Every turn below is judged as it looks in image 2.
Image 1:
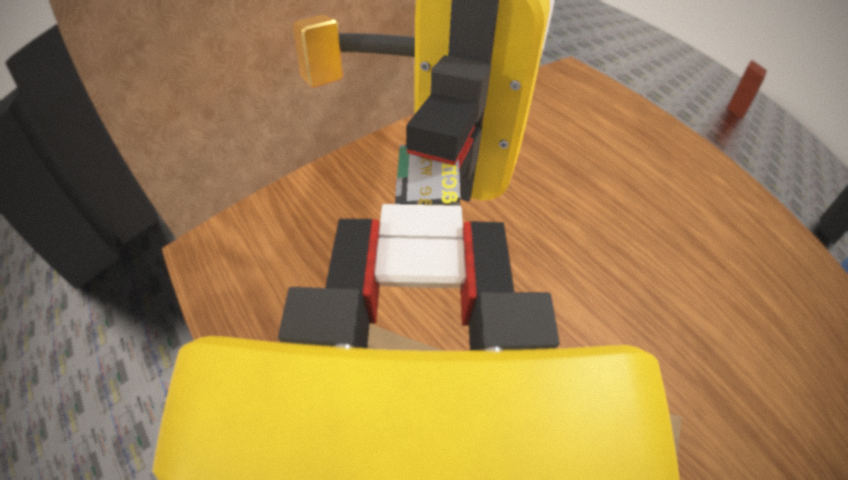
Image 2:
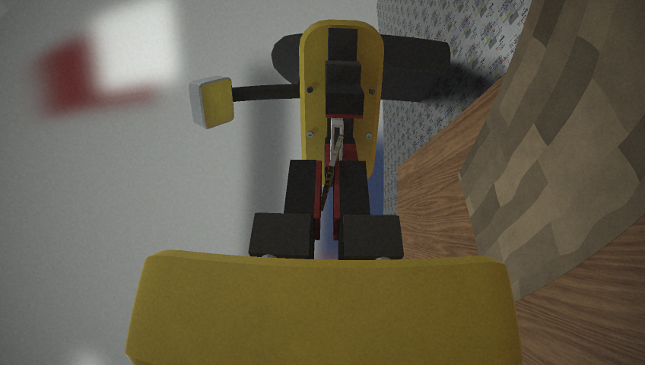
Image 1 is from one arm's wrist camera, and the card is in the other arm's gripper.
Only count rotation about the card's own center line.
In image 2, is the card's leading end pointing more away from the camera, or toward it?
Away

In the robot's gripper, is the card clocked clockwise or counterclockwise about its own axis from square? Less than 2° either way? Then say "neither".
Clockwise
